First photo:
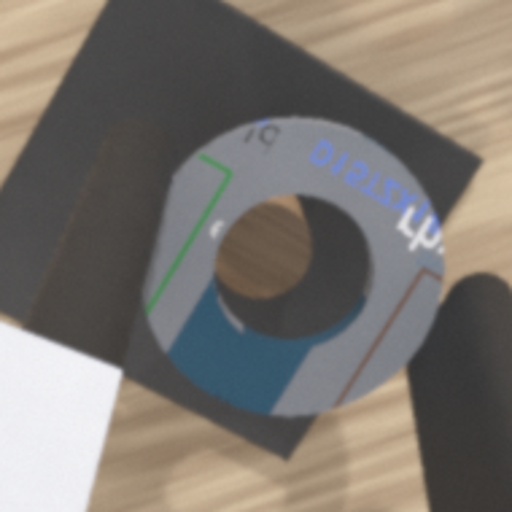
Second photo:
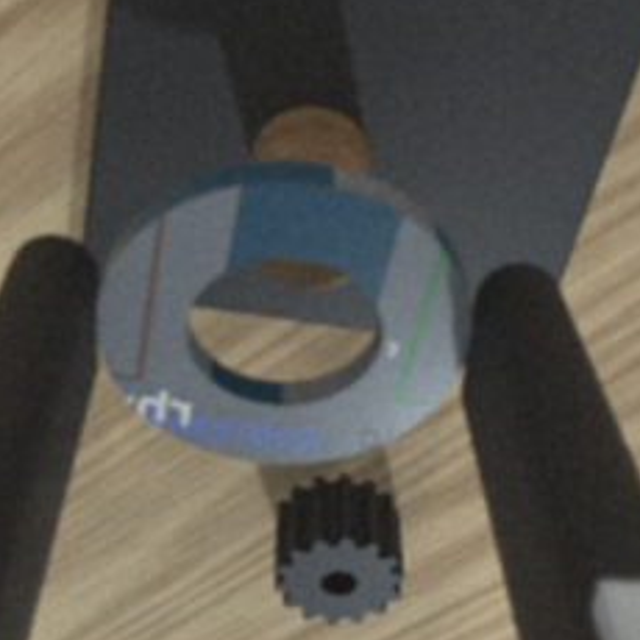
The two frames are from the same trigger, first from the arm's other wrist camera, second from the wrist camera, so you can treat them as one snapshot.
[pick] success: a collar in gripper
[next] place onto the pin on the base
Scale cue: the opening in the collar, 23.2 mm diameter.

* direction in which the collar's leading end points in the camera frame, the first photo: [-0.09, -0.21, 0.97]
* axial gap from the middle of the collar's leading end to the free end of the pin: 11.3 mm
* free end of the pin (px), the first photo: [261, 249]
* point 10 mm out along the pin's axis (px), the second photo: [311, 287]
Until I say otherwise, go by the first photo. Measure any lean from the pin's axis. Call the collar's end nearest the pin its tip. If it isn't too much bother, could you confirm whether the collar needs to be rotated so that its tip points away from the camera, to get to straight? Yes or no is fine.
No
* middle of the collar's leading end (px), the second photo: [284, 310]
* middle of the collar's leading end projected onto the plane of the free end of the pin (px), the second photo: [285, 255]
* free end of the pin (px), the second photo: [311, 239]
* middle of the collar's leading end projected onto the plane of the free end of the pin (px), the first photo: [285, 242]
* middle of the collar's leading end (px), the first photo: [291, 264]
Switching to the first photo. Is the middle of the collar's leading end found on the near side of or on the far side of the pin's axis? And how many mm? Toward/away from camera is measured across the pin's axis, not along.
near side, 0.2 mm
